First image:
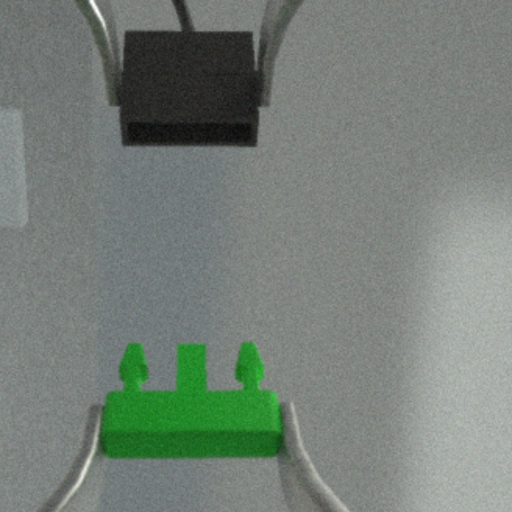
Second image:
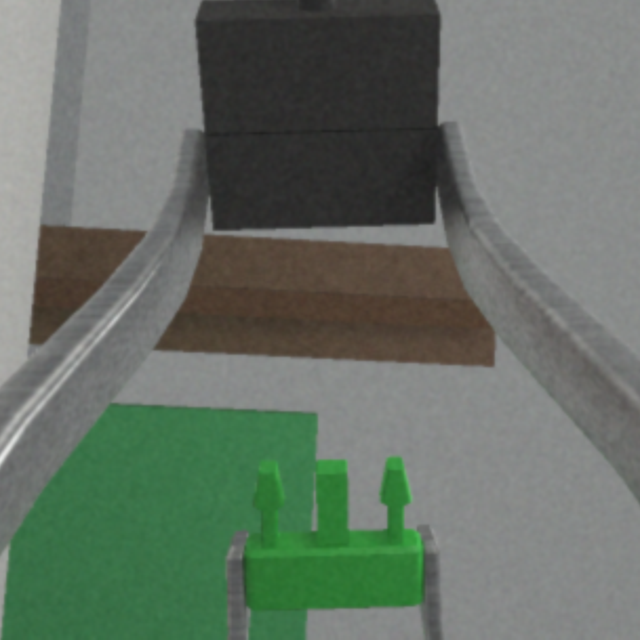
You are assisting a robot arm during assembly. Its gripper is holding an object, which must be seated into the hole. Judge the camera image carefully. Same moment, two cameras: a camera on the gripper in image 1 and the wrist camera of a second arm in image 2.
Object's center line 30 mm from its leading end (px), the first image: (191, 444)
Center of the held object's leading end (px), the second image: (331, 464)
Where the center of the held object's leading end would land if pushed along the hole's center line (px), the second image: (323, 190)

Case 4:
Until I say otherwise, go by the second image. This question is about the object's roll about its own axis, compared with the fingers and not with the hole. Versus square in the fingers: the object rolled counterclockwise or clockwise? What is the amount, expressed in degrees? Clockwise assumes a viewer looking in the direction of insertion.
0 deg
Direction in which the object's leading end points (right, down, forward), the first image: [-0.03, -0.69, 0.72]

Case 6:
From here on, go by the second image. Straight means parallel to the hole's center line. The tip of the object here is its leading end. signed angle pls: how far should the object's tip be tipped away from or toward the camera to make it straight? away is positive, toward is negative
-16°

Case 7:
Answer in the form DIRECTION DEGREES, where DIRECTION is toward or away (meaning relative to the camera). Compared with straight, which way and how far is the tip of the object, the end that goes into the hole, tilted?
away 16

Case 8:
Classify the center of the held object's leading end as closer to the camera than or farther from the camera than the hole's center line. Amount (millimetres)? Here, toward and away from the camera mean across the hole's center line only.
Farther, 7.9 mm

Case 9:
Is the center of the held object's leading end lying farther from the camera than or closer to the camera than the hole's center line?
Farther
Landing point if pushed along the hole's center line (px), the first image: (190, 155)
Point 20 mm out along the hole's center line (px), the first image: (190, 185)
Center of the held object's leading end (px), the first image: (191, 351)
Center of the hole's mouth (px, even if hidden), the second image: (323, 213)
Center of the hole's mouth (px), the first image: (189, 132)

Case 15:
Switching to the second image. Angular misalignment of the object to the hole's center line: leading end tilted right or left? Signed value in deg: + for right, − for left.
0
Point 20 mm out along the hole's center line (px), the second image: (326, 306)
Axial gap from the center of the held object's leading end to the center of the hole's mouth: 66.8 mm
